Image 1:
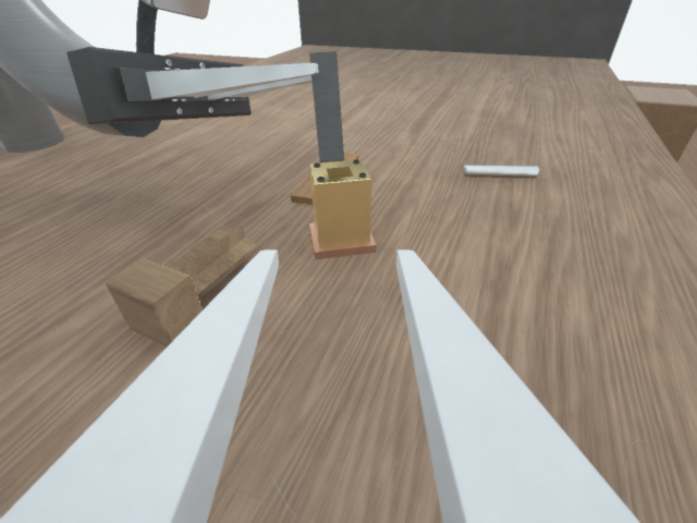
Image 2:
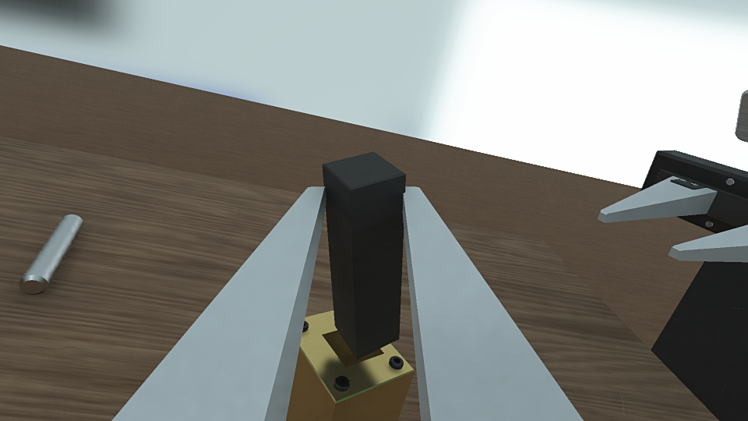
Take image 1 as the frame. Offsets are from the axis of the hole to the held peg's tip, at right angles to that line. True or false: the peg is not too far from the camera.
True
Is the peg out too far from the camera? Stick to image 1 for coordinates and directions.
No
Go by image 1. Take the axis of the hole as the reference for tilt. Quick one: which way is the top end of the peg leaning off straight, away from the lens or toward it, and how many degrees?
Away from the lens, 16°
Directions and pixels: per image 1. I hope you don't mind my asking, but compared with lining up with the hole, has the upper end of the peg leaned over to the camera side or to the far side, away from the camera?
Far side
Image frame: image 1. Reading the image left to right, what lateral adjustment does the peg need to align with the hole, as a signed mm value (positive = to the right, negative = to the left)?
+5.5 mm
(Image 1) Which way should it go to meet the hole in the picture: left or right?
Right
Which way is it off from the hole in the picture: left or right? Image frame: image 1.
Left
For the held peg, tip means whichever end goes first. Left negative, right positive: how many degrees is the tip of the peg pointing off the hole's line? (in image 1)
2°
